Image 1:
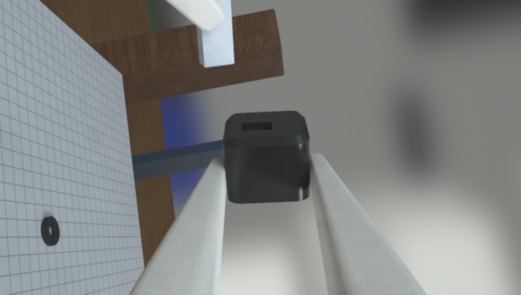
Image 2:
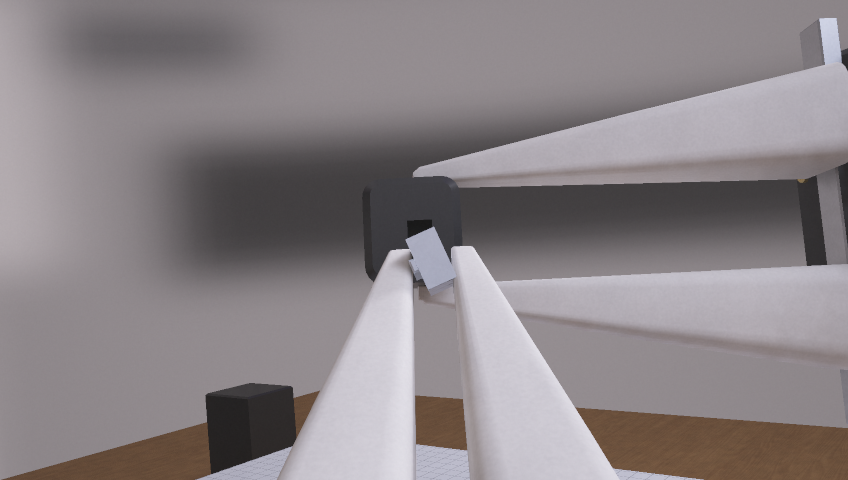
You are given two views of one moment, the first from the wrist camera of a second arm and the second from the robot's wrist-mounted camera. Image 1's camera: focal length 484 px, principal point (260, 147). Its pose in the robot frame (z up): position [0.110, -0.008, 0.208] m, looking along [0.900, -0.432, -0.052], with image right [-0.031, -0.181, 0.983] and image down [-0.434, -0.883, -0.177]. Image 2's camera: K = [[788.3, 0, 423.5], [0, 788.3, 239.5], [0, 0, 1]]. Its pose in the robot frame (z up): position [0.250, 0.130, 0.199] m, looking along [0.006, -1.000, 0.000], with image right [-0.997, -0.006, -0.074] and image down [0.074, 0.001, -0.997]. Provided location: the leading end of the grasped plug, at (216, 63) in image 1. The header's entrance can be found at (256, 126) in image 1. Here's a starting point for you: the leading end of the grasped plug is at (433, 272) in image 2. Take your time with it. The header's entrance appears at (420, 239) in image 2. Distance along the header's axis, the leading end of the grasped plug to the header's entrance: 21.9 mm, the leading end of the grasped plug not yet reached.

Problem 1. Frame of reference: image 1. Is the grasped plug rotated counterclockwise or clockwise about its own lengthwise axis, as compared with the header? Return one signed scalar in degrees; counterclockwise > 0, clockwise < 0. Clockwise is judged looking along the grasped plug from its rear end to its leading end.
21

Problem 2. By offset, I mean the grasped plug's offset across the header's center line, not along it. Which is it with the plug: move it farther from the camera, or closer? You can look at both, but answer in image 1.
Move it farther from the camera, 2.3 mm.

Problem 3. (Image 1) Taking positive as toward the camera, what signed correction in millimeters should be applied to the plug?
-2.3 mm

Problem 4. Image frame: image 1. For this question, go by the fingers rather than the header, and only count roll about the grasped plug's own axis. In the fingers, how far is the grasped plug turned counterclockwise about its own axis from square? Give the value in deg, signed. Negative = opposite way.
21

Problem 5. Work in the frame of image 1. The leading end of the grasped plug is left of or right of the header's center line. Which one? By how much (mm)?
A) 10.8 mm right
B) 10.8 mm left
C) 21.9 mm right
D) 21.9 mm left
B

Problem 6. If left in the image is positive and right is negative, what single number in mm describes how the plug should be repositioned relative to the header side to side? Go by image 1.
-10.8 mm
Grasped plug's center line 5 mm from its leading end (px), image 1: (215, 47)
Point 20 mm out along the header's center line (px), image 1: (253, 65)
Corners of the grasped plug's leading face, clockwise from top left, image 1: (199, 63), (228, 59), (234, 64), (204, 68)
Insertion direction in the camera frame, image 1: [0.05, 0.90, 0.43]
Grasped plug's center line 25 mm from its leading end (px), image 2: (431, 258)
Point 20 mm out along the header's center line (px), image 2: (418, 227)
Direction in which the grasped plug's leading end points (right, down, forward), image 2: [0.03, 0.15, 0.99]
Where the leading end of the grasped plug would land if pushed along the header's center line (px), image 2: (434, 280)
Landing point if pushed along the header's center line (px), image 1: (222, 131)
